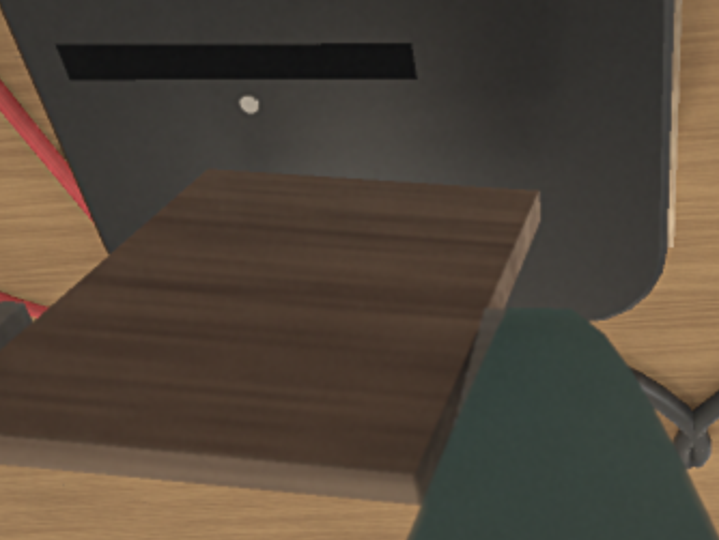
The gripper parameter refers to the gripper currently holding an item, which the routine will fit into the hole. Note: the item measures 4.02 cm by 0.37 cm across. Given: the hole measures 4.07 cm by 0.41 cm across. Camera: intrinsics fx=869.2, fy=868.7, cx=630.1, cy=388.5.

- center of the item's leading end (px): (374, 193)
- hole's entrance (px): (238, 62)
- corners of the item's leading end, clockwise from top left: (208, 168), (539, 190), (541, 218), (217, 196)
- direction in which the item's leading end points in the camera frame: [0.12, -0.62, 0.77]
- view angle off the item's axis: 35°
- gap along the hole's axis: 6 mm
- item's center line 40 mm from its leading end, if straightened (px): (263, 410)
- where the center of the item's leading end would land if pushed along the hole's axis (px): (385, 170)

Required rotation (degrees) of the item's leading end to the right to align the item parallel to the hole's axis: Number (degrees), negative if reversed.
-7

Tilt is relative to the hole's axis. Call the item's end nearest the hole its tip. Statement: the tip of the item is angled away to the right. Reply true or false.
true

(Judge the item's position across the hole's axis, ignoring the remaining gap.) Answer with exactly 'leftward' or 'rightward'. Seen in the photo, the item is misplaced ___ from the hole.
rightward

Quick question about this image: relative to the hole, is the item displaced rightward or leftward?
It's displaced rightward.

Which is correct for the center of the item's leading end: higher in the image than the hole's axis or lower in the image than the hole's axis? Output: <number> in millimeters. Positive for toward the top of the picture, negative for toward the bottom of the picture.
-13

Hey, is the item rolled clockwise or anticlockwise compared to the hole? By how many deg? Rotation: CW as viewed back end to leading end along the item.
clockwise, 1°
